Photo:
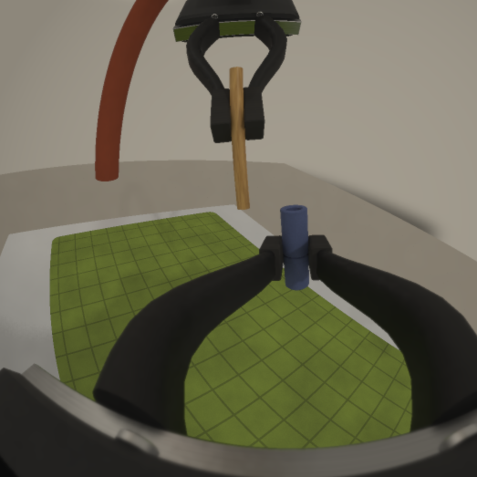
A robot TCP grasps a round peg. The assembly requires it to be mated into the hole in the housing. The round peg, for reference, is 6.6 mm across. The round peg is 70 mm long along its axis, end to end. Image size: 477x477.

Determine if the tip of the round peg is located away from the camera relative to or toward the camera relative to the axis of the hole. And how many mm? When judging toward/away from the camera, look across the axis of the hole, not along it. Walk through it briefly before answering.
Tip at (243, 208), hole at (293, 208)
Gap along the axis ≈ 0.2 mm
Pushed straight in, it lands at (243, 208)
Its miss has a component of 3.6 px away from the camera
Scale that way ≈ 0.52 px/mm
Offset = 3.6 / 0.52 = 6.9 mm
Answer: away, 6.9 mm
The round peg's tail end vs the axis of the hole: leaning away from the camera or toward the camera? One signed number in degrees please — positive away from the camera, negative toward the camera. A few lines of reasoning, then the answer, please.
If it were straight, the round peg would be seen about 76° from end-on
It's seen about 76° from end-on
Its tail end leans 76 - 76 = 0°
Answer: 0
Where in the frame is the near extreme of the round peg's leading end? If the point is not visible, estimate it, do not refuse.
(243, 209)
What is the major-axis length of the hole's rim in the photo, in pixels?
15 px
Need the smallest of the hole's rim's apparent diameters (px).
4 px
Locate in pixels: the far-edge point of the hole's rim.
(292, 206)
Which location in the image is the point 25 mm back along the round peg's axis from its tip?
(239, 158)
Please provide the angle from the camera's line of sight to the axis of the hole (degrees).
75°
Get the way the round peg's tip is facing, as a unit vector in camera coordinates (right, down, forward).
[0.03, 0.95, 0.31]
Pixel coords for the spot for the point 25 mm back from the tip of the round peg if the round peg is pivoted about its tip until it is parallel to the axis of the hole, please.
(239, 158)
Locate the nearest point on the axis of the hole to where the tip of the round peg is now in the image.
(293, 207)
